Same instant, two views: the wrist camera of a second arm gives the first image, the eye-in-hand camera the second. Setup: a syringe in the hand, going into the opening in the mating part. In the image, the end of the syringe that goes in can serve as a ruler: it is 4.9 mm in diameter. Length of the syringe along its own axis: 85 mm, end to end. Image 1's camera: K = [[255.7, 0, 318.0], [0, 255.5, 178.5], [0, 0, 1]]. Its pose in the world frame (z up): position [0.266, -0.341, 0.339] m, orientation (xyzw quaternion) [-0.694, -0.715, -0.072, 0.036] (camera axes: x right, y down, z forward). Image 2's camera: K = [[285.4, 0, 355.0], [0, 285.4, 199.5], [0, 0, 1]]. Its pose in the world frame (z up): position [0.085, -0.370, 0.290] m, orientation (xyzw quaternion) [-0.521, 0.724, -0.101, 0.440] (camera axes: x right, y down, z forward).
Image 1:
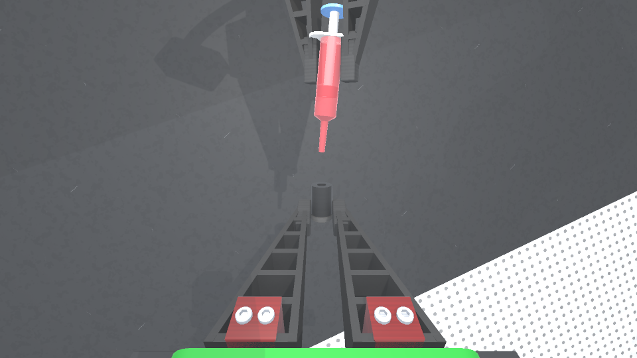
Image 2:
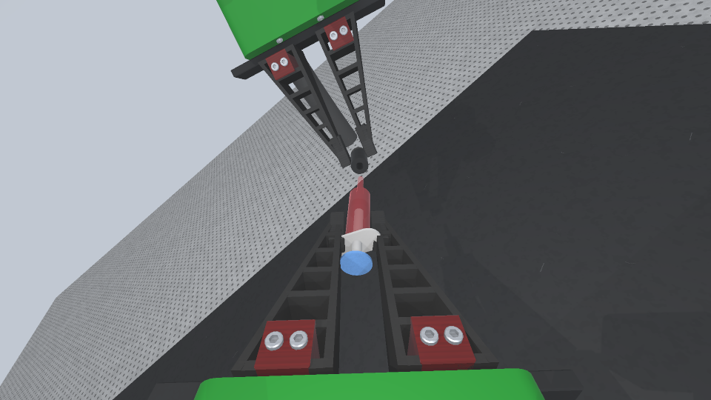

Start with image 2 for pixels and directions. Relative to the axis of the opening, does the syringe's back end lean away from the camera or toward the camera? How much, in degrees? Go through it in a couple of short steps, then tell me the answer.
Tip at (360, 178)
50 mm back along its center line: (358, 220)
If it were straight, that would be at (363, 215)
The difference has a component of 5.2 px away from the camera
At about 1.35 px/mm, that's 5.2 / 1.35 = 3.9 mm
Its back end leans asin(3.9 / 50) = 4° that way, so its tip points toward the camera
=> 4° away
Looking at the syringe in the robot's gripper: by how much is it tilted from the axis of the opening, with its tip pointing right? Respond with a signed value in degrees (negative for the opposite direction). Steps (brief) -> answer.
Tip at (360, 178)
50 mm back along its center line: (358, 220)
If it were straight, that would be at (363, 215)
The difference has a component of 5.7 px left
At about 1.64 px/mm, that's 5.7 / 1.64 = 3.5 mm
Its back end leans asin(3.5 / 50) = 4° that way, so its tip points right
=> +4
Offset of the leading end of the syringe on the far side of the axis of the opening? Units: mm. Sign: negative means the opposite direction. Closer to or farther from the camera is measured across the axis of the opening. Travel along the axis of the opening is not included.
0.0
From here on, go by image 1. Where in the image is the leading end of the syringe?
(321, 151)
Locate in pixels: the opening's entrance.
(321, 184)
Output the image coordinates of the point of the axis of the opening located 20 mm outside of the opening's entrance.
(321, 155)
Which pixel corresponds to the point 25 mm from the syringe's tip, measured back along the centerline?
(325, 113)
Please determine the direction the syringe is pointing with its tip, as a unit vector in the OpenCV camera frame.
[-0.09, 0.98, 0.19]
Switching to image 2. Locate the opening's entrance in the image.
(359, 166)
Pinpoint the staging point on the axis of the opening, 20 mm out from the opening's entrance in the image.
(360, 176)
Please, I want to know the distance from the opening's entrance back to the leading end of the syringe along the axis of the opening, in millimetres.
22.7
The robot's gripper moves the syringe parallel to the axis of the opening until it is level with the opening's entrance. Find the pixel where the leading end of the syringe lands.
(359, 166)
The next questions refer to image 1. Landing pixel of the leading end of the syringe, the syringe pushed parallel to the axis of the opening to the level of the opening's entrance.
(321, 184)
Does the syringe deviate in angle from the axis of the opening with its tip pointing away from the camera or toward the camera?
Toward
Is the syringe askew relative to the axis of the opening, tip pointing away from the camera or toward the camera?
Toward
